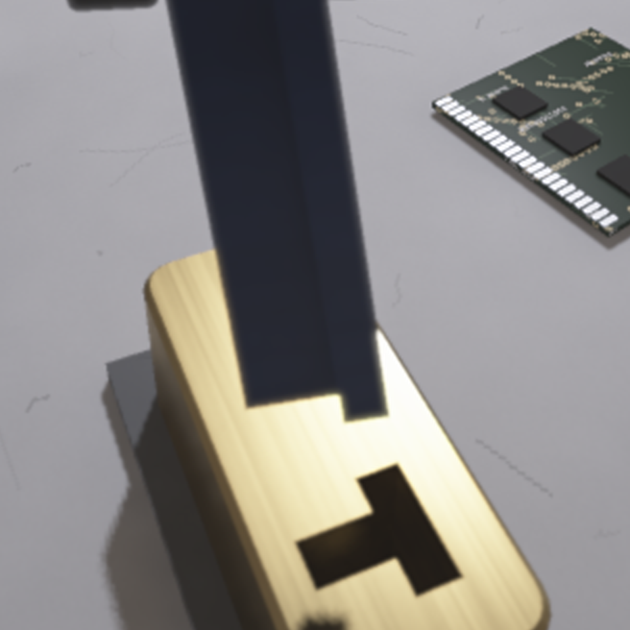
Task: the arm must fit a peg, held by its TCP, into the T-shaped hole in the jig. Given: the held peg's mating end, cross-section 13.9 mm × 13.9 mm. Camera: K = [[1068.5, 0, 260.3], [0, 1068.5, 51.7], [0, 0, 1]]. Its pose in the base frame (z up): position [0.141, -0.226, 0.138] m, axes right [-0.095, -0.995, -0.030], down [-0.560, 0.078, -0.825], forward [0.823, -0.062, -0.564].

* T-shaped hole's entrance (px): (368, 540)
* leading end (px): (313, 385)
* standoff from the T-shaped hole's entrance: 22 mm
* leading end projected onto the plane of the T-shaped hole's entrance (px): (313, 509)
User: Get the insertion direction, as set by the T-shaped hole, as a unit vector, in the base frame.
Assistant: [0.00, 0.00, -1.00]
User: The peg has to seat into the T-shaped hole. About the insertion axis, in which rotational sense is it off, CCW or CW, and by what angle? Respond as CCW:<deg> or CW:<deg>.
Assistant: CW:19
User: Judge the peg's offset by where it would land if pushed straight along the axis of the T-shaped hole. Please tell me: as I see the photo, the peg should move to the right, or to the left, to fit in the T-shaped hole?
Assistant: To the right
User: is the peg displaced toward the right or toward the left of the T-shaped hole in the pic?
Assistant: toward the left
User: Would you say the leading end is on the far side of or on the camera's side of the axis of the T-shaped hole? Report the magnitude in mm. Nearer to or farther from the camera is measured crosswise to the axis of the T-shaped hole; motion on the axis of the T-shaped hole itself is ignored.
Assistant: far side, 3 mm
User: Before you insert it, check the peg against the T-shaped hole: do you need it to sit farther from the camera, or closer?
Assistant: Closer
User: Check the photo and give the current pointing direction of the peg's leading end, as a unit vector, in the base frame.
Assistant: [-0.31, -0.11, -0.95]
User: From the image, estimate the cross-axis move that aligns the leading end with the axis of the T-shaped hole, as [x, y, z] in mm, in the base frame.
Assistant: [-4.4, -5.4, 0.0]
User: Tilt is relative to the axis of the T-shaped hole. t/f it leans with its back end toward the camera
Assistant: false
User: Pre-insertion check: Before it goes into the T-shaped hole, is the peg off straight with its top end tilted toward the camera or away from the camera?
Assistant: Its top end is tilted 17° away from the camera.
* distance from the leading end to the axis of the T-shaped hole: 7 mm
